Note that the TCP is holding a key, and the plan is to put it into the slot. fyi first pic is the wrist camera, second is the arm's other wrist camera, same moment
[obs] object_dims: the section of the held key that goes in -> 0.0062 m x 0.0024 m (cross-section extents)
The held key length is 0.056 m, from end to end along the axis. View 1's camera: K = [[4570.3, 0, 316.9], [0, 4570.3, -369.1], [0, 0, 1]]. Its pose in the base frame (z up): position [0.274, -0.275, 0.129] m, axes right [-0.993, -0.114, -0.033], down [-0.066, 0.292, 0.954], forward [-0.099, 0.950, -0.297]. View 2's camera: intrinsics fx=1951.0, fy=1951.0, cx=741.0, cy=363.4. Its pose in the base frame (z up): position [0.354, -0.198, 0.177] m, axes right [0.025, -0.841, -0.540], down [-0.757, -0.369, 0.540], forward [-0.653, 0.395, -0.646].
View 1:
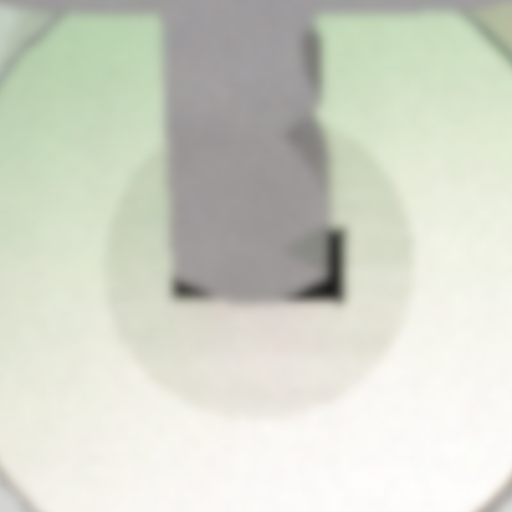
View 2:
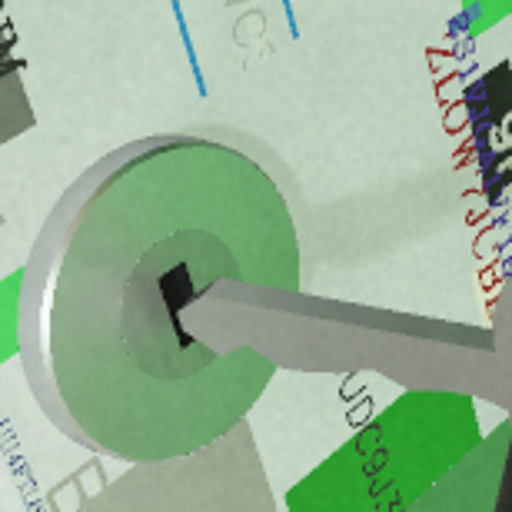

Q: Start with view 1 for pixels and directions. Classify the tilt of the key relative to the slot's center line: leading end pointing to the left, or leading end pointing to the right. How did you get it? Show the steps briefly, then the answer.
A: Leading end at (253, 274)
20 mm back along its center line: (253, 69)
If it were straight, that would be at (211, 178)
The difference has a component of 39.6 px to the right
At about 28.87 px/mm, that's 39.6 / 28.87 = 1.4 mm
Its back end leans asin(1.4 / 20) = 4° that way, so its leading end points to the left
Answer: left
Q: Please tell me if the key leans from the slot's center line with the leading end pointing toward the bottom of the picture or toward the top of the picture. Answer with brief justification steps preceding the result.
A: Leading end at (253, 274)
20 mm back along its center line: (253, 69)
If it were straight, that would be at (211, 178)
The difference has a component of 111.3 px toward the top of the picture
At about 28.56 px/mm, that's 111.3 / 28.56 = 3.9 mm
Its back end leans asin(3.9 / 20) = 11° that way, so its leading end points toward the bottom of the picture
Answer: down
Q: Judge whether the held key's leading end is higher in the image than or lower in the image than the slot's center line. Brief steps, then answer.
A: Leading end at (253, 274), slot at (259, 264)
Gap along the axis ≈ 1.4 mm
Pushed straight in, it lands at (255, 280)
Its miss has a component of 16.0 px toward the bottom of the picture
Scale that way ≈ 25.64 px/mm
Offset = 16.0 / 25.64 = 0.6 mm
Answer: lower
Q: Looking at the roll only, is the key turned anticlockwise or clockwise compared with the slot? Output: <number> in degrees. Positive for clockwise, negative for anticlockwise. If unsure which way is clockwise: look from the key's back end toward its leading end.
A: -3
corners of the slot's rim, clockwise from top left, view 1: (174, 224), (347, 228), (344, 303), (171, 299)
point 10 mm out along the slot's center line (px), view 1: (240, 218)
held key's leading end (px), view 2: (188, 312)
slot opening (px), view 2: (182, 305)
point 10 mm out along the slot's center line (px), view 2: (273, 334)
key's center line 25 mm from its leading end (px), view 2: (472, 367)
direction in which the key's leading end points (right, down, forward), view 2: [-0.93, -0.17, 0.33]
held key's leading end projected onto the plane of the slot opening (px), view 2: (176, 308)
